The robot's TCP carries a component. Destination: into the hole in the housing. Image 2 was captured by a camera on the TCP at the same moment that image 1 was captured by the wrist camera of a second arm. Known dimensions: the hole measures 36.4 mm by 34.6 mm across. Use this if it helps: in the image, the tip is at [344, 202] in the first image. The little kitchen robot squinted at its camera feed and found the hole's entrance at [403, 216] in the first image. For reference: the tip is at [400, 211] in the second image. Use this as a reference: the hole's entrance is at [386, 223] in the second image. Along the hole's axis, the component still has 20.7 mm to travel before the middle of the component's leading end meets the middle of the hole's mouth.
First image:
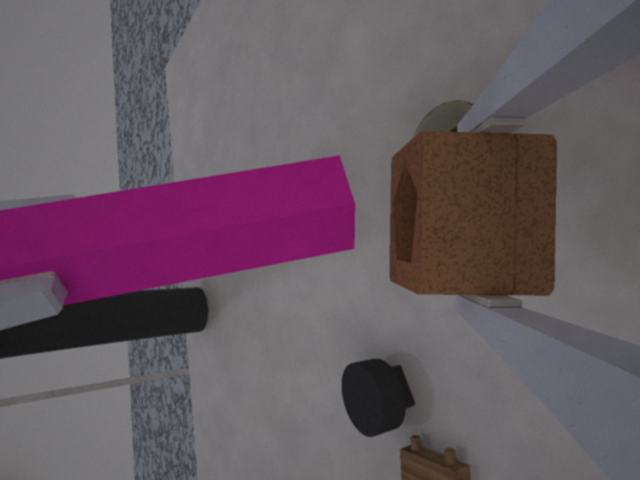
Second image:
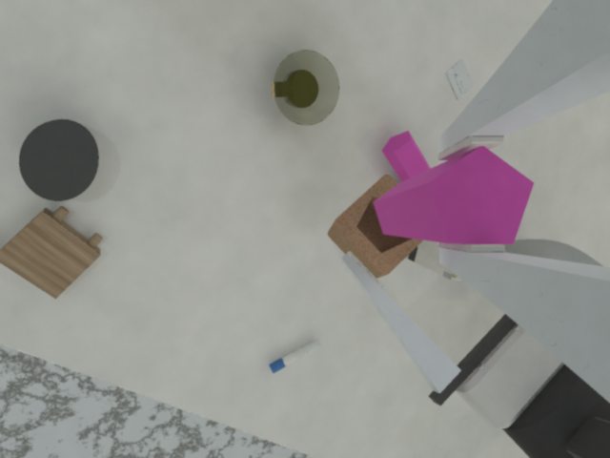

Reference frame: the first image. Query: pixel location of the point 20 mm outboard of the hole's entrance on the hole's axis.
[345, 215]
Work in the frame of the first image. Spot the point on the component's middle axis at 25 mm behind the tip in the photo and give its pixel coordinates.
[271, 215]
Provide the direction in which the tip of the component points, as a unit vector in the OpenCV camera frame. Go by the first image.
[0.97, -0.18, 0.14]
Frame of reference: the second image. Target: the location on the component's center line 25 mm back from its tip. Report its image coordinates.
[410, 209]
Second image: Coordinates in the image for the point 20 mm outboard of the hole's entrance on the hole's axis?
[394, 216]
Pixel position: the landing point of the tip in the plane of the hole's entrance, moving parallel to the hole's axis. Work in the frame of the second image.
[390, 218]
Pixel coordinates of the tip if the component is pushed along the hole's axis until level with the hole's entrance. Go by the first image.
[403, 203]
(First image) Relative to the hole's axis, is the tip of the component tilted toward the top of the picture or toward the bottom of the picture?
up
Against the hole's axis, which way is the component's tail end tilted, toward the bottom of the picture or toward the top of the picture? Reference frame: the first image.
down
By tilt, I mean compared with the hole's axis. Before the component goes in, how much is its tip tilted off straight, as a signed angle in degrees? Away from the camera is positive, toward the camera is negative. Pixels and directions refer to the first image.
+6°
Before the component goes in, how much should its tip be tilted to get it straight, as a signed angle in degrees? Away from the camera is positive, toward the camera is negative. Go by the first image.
-6°
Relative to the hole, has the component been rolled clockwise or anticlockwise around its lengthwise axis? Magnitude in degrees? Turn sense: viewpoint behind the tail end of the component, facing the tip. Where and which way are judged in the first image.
25 degrees clockwise
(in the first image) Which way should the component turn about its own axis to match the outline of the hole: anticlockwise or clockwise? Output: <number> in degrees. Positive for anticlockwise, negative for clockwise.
25
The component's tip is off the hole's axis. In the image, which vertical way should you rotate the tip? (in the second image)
Down
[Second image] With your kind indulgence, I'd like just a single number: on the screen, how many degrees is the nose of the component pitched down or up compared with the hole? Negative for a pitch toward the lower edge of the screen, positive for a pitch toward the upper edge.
+12°
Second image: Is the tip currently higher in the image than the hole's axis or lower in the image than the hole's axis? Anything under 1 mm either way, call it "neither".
higher
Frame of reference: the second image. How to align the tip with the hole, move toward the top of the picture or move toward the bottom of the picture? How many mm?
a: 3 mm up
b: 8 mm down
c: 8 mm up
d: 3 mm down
d
